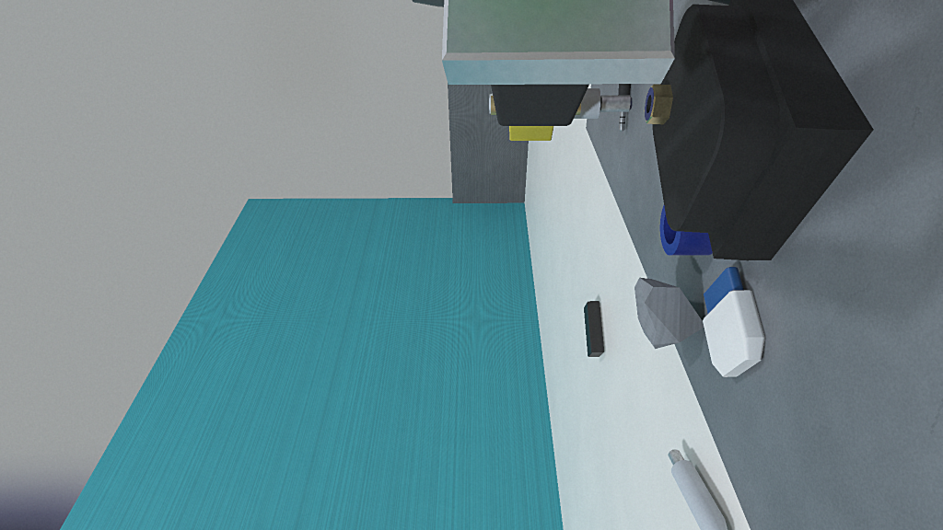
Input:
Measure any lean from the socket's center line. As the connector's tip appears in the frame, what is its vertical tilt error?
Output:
Tip tilted up
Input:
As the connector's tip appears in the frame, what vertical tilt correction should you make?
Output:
Tip tilted down
